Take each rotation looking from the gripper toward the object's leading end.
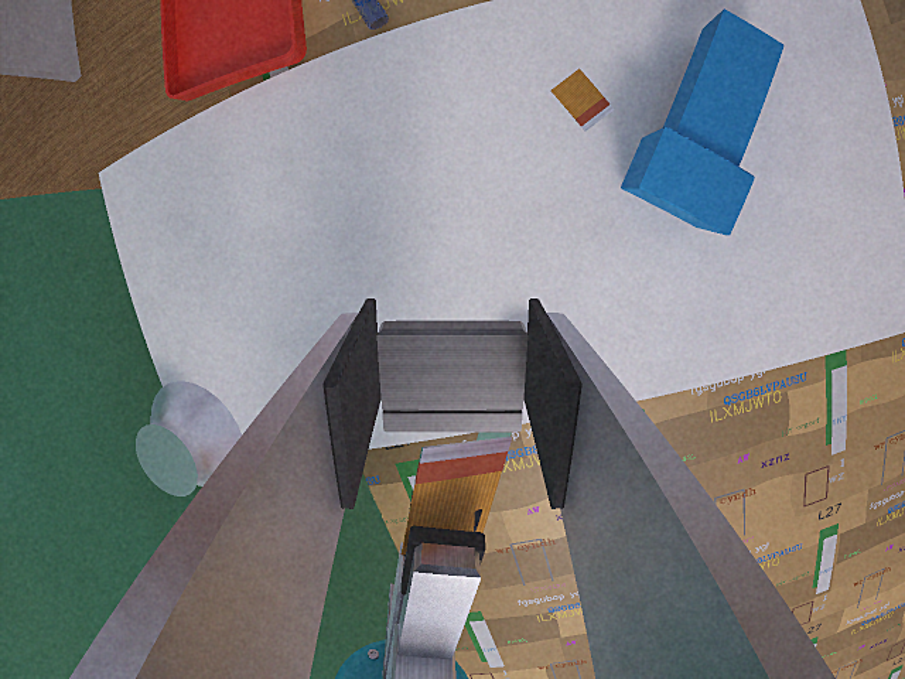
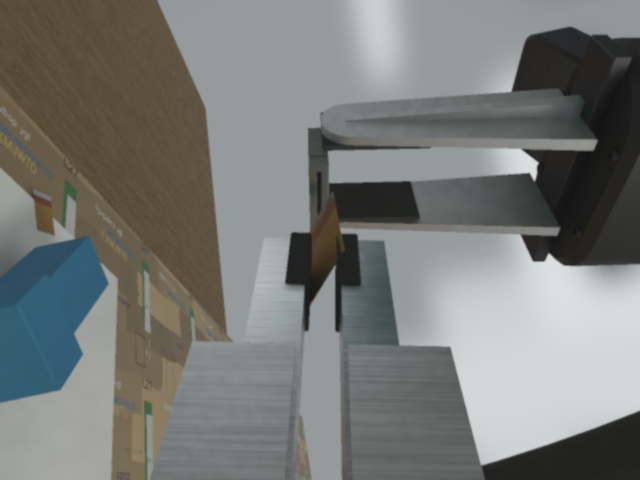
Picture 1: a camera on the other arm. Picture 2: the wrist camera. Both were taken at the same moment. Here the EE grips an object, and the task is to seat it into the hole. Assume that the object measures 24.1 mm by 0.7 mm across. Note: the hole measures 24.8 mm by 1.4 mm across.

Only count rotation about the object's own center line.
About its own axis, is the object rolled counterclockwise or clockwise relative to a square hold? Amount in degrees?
26 deg clockwise

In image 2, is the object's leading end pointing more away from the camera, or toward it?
Away
